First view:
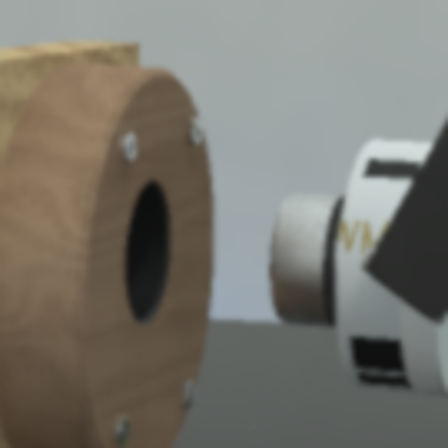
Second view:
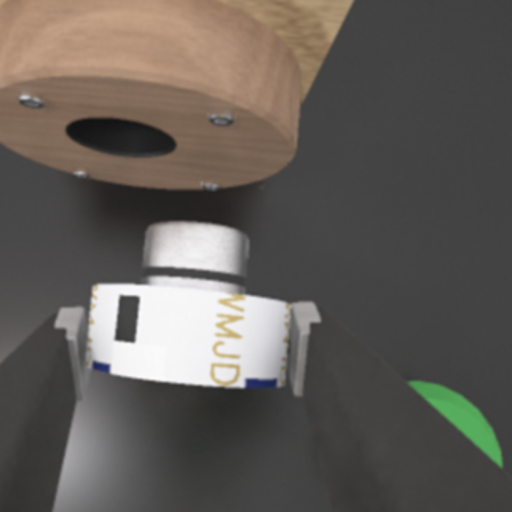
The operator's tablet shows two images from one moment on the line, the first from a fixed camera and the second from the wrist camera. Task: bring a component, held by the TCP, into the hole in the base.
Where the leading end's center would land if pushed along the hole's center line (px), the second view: [205, 150]
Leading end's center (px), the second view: [198, 232]
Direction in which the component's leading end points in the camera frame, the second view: [0.10, -0.99, 0.10]
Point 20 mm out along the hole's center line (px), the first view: [239, 259]
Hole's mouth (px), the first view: [148, 252]
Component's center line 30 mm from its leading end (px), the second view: [187, 340]
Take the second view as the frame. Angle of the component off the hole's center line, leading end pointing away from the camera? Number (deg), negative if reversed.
0
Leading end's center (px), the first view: [286, 258]
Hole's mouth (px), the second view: [121, 139]
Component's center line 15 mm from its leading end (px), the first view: [354, 263]
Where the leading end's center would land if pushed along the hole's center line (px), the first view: [182, 250]
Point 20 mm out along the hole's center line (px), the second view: [113, 209]
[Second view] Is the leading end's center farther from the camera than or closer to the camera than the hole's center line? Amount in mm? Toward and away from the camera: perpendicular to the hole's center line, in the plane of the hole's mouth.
Farther, 0.6 mm
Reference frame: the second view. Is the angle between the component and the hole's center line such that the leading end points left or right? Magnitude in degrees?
0°
